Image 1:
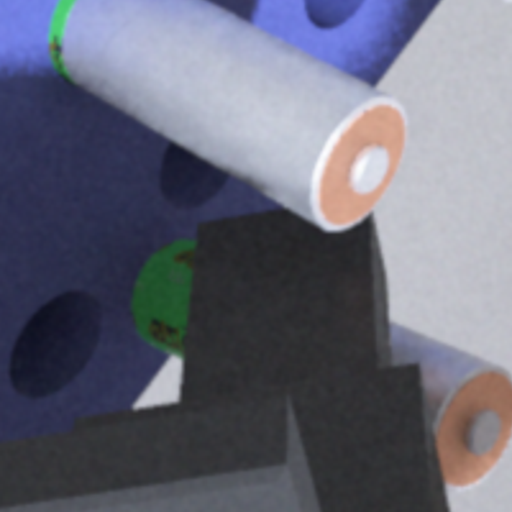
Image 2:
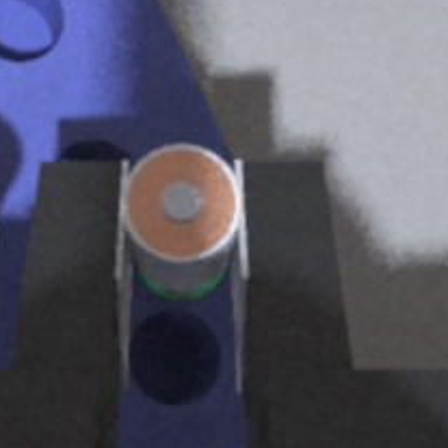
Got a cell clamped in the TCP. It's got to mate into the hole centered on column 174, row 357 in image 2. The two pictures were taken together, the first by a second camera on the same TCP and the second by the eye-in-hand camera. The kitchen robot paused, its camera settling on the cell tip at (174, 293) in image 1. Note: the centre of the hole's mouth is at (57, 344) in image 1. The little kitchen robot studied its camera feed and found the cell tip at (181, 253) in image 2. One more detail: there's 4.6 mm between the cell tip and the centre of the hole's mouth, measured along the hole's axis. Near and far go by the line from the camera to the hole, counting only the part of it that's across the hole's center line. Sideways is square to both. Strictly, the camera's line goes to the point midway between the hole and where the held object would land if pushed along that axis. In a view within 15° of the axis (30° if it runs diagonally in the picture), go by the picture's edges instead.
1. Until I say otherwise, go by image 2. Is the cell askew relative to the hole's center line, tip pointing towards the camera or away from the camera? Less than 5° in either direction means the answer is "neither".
away

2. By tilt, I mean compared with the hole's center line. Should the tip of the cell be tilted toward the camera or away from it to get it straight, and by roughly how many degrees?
Toward the camera, 13.6°

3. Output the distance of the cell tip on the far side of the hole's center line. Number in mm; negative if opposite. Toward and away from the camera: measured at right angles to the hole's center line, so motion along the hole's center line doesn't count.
6.9

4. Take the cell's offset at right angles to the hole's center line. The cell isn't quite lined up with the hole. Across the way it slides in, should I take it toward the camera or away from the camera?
toward
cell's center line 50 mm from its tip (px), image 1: (477, 430)
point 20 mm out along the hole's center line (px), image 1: (172, 426)
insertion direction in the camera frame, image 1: [-0.75, -0.48, 0.47]
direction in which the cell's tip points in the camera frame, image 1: [-0.69, -0.31, 0.65]
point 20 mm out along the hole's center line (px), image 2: (208, 346)
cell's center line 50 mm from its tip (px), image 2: (181, 202)
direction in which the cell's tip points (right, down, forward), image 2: [0.00, 0.14, 0.99]
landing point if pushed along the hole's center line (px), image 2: (174, 257)
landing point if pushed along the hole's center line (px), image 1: (149, 276)

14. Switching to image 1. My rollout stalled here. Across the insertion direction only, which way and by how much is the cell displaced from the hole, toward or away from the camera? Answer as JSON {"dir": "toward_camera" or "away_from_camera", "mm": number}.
{"dir": "away_from_camera", "mm": 8.1}

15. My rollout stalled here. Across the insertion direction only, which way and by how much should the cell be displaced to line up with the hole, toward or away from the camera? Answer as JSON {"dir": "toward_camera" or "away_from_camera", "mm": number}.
{"dir": "toward_camera", "mm": 8.1}
